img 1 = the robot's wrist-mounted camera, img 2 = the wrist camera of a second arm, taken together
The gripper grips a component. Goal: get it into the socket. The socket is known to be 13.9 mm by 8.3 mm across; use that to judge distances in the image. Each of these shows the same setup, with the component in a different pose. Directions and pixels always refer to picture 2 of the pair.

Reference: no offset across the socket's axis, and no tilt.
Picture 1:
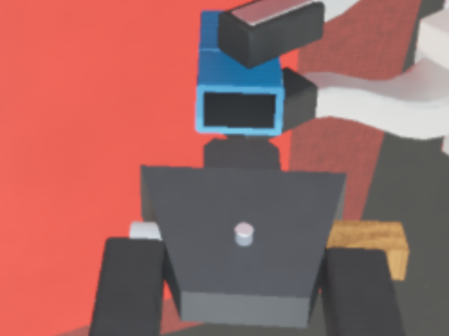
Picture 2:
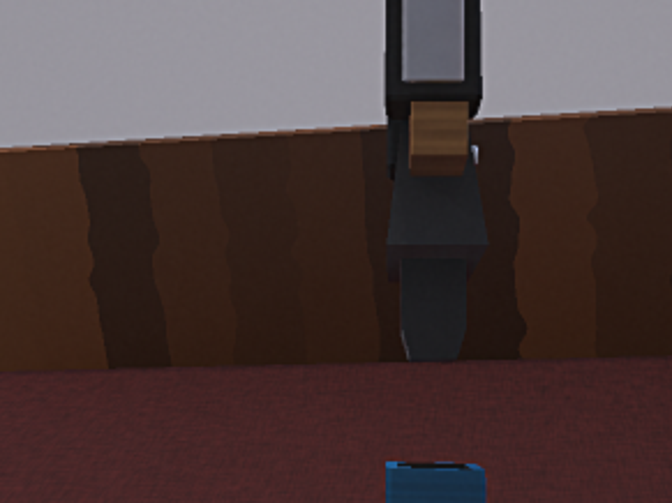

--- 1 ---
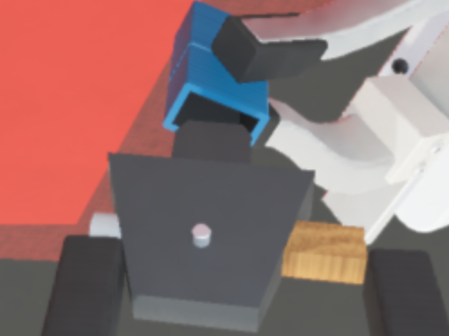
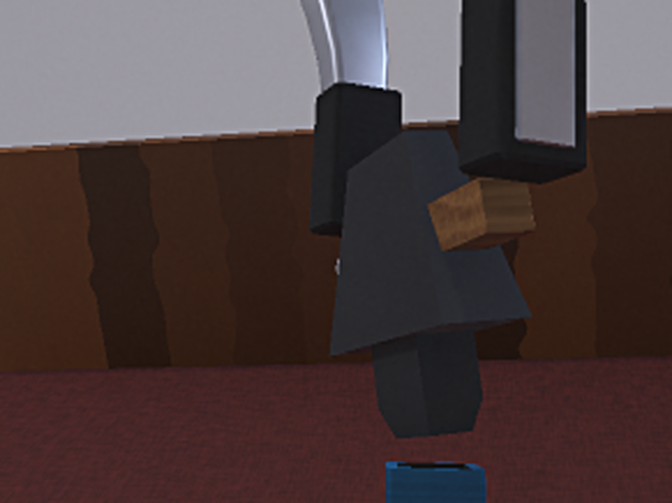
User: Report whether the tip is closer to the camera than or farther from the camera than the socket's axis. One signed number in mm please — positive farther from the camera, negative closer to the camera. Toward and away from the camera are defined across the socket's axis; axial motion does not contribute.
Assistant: 0.0
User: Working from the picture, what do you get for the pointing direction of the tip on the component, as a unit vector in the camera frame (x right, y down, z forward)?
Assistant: [0.11, 0.96, -0.24]

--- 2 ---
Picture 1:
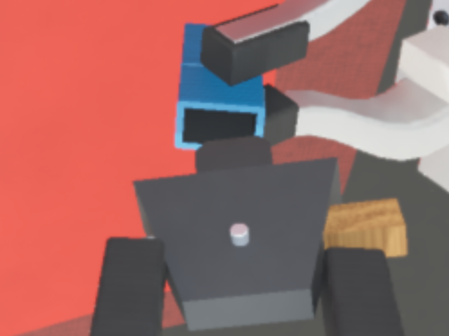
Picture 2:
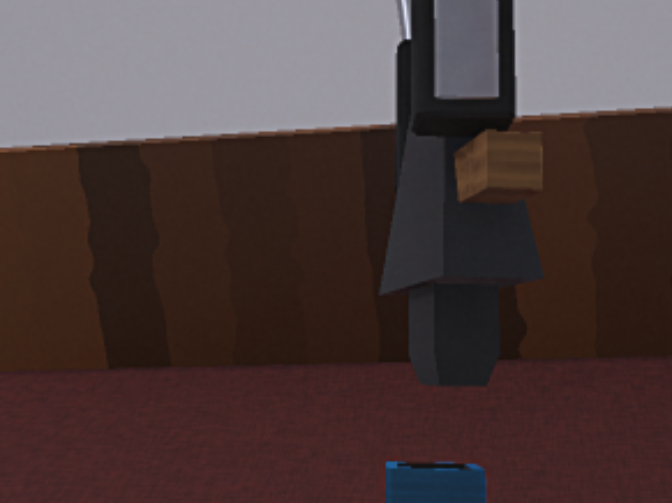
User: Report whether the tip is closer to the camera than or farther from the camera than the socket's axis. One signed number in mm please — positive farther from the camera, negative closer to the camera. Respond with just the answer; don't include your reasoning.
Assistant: -2.4
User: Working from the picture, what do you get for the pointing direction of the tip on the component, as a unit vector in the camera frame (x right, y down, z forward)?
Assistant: [-0.02, 0.98, -0.18]

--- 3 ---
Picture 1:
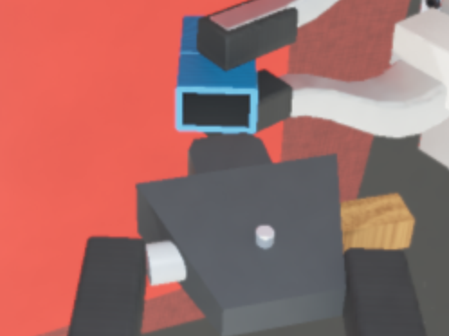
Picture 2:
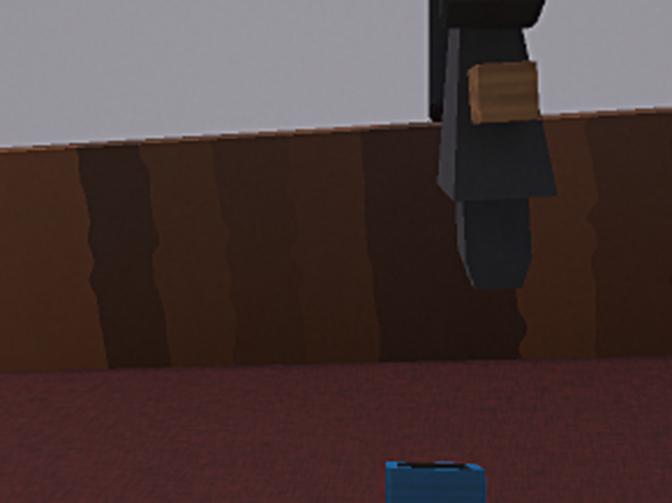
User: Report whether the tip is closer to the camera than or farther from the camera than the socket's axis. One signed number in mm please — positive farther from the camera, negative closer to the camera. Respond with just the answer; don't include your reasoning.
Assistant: -0.1
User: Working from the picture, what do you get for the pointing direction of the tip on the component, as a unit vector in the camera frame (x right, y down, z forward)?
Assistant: [0.06, 1.00, 0.04]

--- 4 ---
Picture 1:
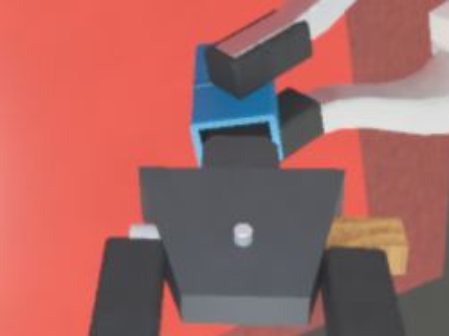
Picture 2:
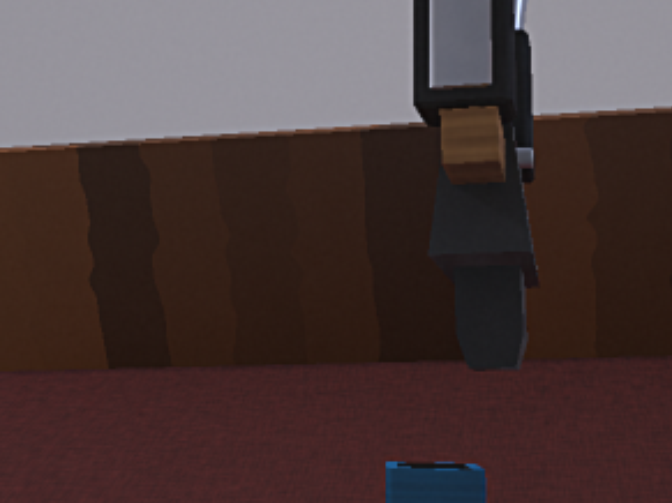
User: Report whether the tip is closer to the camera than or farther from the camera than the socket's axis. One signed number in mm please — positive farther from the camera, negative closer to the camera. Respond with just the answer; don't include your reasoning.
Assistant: -1.0
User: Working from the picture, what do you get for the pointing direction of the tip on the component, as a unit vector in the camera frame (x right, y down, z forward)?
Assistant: [0.00, 0.97, -0.23]
